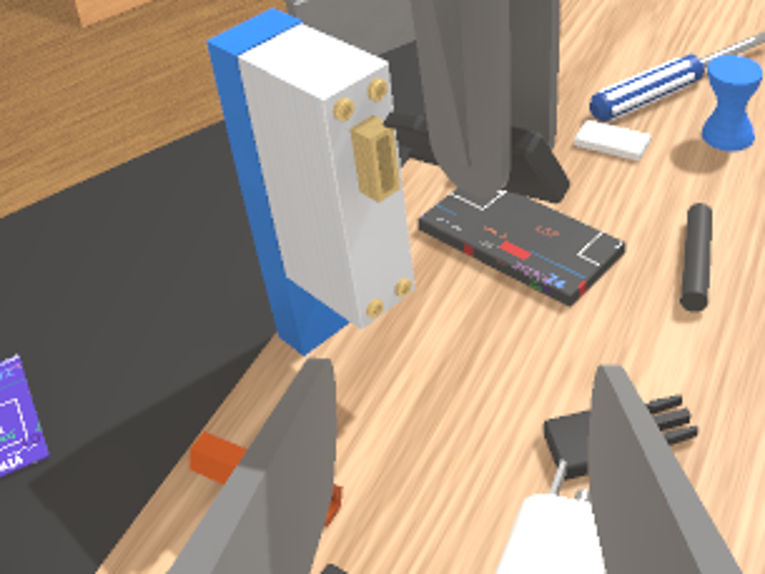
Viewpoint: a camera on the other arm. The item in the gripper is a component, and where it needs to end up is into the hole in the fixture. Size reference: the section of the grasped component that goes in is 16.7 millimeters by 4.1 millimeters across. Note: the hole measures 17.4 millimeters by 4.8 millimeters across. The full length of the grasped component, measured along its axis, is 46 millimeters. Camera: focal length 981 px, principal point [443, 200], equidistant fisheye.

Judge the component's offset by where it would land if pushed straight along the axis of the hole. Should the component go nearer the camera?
No
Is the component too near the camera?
Yes
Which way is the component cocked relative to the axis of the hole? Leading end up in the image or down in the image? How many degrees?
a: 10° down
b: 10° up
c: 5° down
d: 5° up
a
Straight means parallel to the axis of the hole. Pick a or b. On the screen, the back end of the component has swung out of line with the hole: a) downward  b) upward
b
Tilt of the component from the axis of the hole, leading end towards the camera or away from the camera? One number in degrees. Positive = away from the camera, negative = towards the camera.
+3
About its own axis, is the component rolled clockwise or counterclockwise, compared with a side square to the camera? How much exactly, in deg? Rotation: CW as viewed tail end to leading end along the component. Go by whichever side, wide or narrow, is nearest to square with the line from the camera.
clockwise, 28°
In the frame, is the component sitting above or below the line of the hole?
Above
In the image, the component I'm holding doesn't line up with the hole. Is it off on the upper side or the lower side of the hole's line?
upper
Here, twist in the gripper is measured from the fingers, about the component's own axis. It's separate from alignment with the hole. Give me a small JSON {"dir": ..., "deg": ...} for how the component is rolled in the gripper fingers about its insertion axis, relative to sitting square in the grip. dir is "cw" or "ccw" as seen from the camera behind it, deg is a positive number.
{"dir": "ccw", "deg": 25}
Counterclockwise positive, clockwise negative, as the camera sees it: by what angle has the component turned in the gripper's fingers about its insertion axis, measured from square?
25°
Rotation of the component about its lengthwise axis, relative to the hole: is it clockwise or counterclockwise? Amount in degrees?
counterclockwise, 25°
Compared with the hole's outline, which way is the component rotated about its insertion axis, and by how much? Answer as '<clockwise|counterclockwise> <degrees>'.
counterclockwise 25
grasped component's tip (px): [400, 135]
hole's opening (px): [385, 164]
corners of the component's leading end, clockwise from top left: [390, 110], [418, 146], [410, 159], [382, 123]
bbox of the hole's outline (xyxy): [375, 133, 395, 195]
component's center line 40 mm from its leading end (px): [531, 165]
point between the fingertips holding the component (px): [494, 173]
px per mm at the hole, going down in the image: 3.8
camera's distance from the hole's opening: 25.6 cm
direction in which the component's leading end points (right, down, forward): [-0.76, -0.21, 0.62]
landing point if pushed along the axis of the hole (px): [381, 125]
